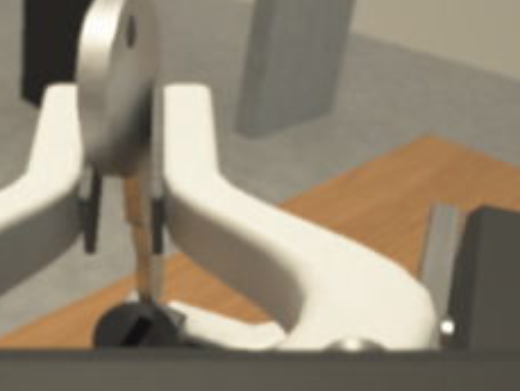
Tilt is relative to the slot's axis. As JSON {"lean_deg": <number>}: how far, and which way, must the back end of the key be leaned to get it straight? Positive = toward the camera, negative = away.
{"lean_deg": 2.3}

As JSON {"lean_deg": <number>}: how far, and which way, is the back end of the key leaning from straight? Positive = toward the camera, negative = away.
{"lean_deg": -2.3}

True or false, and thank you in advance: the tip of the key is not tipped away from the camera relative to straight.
True

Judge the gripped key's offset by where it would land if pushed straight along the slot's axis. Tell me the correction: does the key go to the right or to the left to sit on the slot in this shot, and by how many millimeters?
To the left, 3 millimeters

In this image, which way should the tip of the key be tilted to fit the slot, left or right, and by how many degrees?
Left, 4.3 degrees

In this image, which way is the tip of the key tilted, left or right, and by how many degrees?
Right, 4.3 degrees

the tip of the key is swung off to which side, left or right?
right

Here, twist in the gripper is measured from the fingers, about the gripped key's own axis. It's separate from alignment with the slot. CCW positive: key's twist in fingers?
-13.4°

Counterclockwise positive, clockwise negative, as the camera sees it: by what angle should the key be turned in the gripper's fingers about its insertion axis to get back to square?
13.4°

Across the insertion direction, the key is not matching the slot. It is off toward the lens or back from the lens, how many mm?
Back from the lens, 3 mm.

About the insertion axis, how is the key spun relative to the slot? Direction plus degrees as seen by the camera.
CCW 16.1°

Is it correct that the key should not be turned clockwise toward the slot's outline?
No

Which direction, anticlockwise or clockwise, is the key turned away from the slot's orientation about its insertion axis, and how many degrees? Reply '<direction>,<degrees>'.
anticlockwise,16.1
